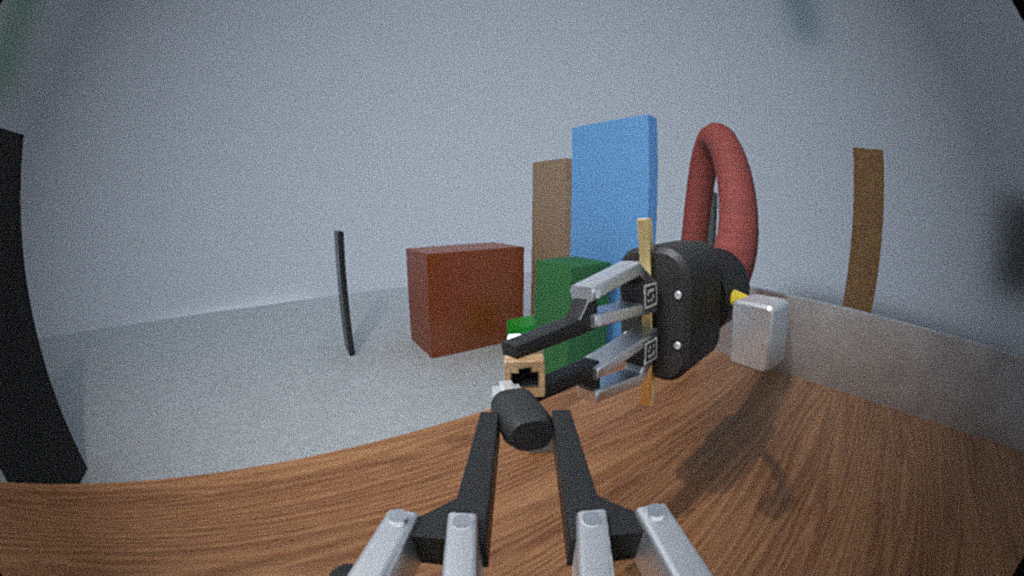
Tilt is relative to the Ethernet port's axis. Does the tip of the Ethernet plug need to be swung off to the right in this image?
Yes.
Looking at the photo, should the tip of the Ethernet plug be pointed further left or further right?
It should be pointed further right.
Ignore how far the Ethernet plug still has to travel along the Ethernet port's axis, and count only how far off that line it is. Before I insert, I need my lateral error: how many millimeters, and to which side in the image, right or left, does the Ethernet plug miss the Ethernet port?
8.2 mm, left
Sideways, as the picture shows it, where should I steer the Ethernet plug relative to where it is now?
Further right
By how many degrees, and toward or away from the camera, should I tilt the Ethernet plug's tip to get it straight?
4.7 degrees, toward the camera.
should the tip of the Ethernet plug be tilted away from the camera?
no
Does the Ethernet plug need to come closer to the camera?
Yes.
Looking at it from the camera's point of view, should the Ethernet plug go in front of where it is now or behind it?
front
